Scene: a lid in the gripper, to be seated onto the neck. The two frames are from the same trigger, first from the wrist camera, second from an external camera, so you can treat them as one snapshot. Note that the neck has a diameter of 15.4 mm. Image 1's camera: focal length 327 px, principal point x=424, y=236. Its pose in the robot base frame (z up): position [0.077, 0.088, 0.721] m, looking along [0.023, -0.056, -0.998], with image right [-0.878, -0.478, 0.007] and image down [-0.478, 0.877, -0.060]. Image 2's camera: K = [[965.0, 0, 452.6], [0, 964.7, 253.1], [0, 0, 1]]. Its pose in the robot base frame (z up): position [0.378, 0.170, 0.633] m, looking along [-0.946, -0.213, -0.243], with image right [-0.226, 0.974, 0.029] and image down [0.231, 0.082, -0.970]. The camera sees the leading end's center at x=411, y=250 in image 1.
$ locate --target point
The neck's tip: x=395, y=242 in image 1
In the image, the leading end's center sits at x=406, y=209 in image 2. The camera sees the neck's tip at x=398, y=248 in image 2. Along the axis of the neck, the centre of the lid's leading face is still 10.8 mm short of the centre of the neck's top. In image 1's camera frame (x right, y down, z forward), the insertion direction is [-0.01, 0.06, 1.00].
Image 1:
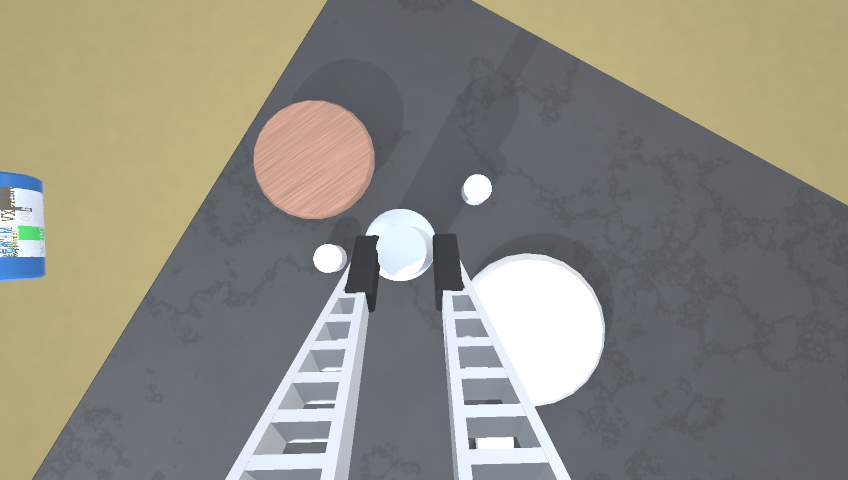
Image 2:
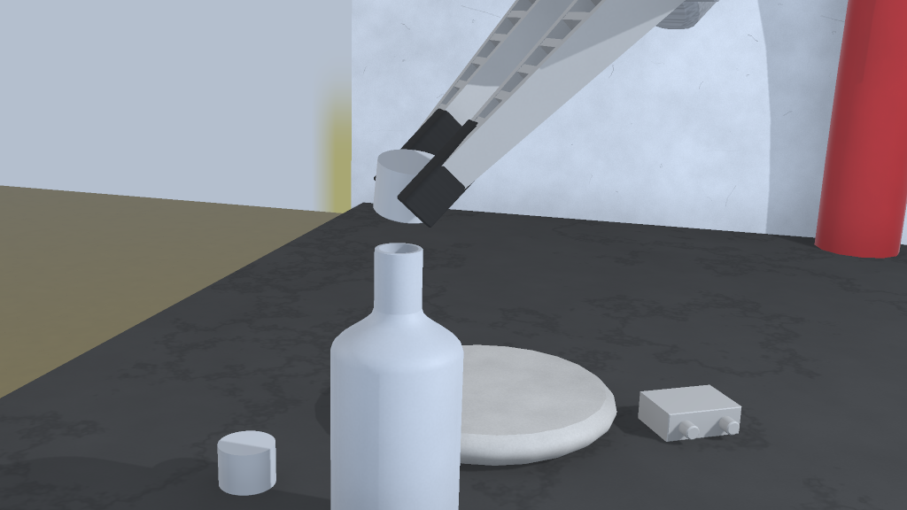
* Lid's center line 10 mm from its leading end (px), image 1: x=405, y=250
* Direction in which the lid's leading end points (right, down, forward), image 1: [0.22, 0.02, 0.97]
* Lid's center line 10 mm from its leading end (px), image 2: x=409, y=181
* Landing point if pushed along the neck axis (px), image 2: x=405, y=242
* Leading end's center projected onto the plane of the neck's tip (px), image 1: x=412, y=250
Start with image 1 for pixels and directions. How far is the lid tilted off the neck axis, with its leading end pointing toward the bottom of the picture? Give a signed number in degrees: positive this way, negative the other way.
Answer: -2
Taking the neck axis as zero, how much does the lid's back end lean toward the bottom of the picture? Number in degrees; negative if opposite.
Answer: 2
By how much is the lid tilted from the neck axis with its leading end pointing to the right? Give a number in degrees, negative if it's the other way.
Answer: 13
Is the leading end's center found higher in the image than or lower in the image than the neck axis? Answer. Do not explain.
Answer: Lower
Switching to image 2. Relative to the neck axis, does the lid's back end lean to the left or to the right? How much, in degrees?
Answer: 5 degrees right
